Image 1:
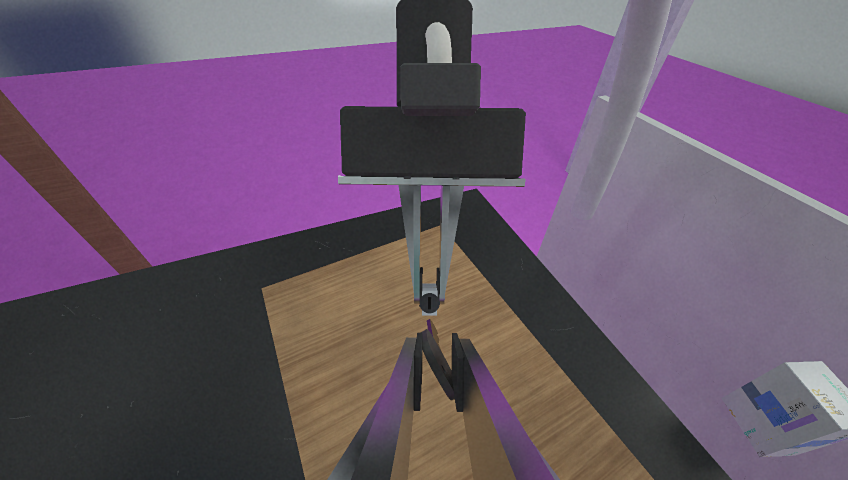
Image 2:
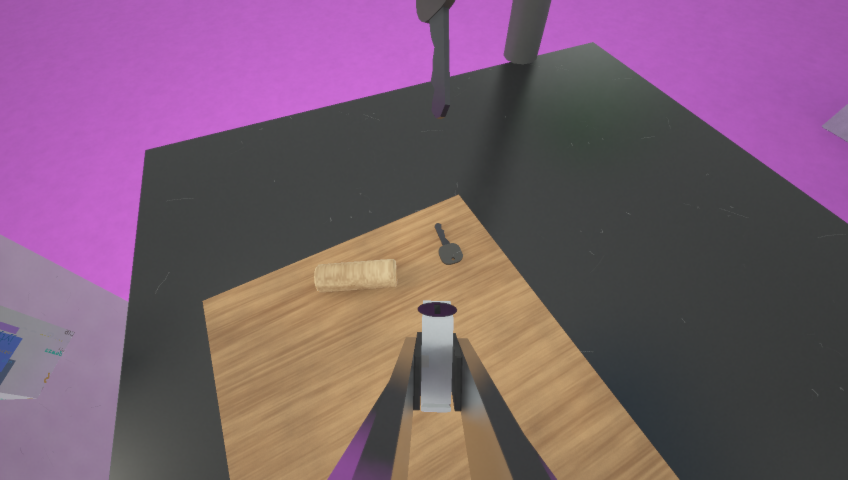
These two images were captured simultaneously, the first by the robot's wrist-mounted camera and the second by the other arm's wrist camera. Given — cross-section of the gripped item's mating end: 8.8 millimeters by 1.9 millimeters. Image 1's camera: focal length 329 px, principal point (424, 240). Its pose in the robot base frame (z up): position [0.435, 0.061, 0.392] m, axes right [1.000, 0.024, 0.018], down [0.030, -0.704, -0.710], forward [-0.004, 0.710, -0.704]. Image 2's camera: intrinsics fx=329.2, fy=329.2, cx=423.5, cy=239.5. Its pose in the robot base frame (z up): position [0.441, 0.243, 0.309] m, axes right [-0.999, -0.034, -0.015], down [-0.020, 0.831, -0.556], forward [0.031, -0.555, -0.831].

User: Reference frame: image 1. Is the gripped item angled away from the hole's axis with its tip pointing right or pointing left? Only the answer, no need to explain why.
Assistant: Left

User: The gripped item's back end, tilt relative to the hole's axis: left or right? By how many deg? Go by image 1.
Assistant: Right, 2°

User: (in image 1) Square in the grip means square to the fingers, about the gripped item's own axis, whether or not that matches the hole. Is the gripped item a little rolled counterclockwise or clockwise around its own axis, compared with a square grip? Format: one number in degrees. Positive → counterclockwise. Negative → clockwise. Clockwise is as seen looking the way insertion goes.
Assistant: 30

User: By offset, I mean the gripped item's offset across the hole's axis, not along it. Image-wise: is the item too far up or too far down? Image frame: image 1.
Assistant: Too far up

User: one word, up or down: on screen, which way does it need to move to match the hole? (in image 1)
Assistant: down

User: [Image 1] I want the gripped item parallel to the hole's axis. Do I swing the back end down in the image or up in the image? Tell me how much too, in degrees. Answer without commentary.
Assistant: Up, 3°

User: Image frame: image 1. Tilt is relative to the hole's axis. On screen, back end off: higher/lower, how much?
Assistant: Lower, 3°

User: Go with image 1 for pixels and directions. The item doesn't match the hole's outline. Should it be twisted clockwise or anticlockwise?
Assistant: clockwise
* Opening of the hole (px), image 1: (429, 303)
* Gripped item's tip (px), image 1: (432, 325)
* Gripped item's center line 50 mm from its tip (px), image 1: (440, 370)
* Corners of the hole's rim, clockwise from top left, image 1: (428, 296), (431, 296), (431, 309), (427, 309)
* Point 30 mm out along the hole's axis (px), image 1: (430, 313)
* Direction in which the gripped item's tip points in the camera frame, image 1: [-0.03, -0.07, 1.00]
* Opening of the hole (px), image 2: (437, 309)
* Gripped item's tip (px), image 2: (440, 117)
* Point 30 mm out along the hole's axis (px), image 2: (439, 228)
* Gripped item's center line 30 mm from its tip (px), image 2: (438, 19)
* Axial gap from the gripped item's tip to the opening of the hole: 67.0 mm
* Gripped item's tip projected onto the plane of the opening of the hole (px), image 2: (436, 312)
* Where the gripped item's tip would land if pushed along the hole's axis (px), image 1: (430, 298)
